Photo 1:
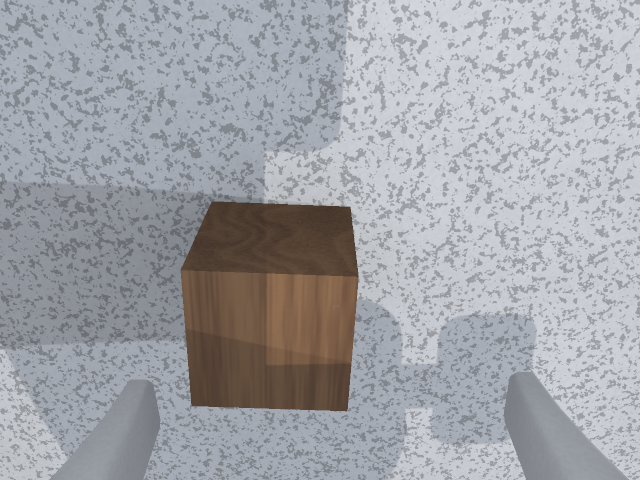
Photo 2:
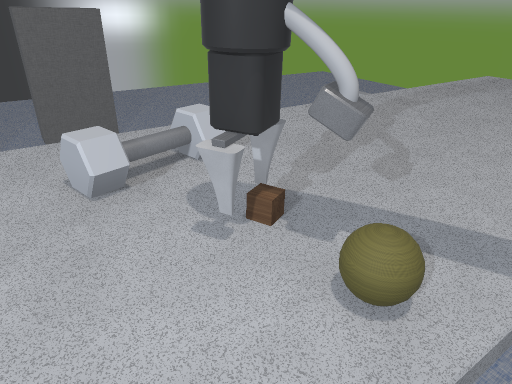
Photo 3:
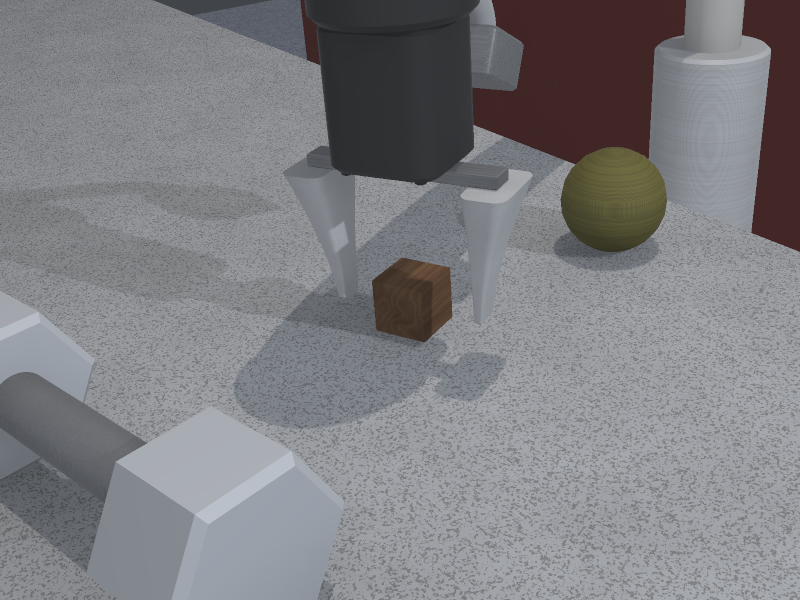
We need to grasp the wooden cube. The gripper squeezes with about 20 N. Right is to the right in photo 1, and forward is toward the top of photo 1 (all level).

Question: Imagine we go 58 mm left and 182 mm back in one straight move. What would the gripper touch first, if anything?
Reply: The dumbbell
